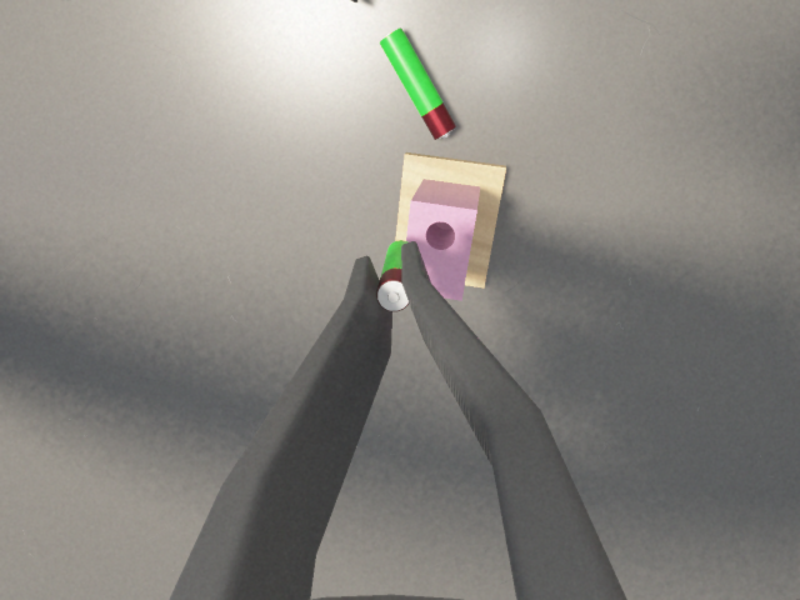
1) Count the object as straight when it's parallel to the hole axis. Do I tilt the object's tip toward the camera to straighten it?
Yes.
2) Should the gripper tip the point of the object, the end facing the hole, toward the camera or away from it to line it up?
Toward the camera
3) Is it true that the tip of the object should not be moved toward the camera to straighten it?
No
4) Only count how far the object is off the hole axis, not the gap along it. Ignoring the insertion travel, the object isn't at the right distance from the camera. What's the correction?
Bring it closer to the camera.
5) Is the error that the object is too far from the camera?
Yes
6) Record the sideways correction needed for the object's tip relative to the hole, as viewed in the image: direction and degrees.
Right, 4.8°
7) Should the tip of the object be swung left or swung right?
It should be swung right.
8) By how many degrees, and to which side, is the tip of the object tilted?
4.8° to the left
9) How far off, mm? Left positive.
11.1 mm
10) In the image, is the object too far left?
Yes
